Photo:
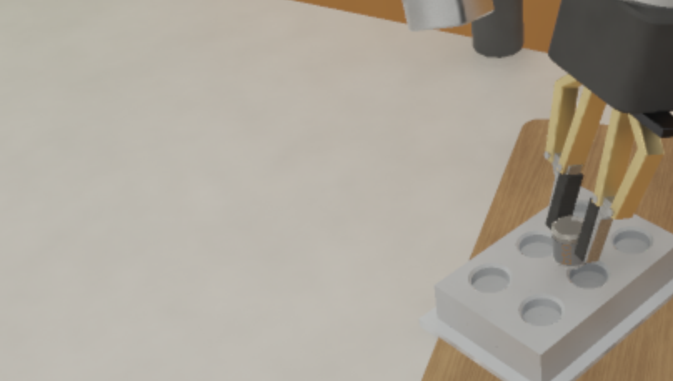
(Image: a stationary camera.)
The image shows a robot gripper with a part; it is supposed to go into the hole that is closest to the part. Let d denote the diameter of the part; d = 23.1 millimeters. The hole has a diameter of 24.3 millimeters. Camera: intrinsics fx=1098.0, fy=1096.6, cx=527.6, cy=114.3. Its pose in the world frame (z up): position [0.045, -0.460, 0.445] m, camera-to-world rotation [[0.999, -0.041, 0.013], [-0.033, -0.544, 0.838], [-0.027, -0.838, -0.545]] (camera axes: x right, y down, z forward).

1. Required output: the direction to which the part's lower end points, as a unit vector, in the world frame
[0.04, -0.01, -1.00]
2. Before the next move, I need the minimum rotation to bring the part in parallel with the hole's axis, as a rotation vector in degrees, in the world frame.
[1, 3, 0]
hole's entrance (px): (588, 273)
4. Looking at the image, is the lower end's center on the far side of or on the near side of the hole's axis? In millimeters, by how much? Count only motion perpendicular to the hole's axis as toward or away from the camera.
near side, 3 mm
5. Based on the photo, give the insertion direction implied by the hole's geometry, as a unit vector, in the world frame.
[0.00, 0.00, -1.00]
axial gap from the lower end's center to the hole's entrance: 14 mm
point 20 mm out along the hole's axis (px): (588, 248)
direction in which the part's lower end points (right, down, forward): [0.07, 0.84, 0.53]
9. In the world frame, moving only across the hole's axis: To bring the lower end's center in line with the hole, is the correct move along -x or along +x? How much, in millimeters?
+x, 10 mm
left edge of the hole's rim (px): (569, 273)
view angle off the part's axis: 50 degrees
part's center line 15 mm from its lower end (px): (570, 239)
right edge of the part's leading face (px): (587, 258)
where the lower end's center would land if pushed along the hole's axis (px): (572, 276)
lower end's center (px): (572, 258)
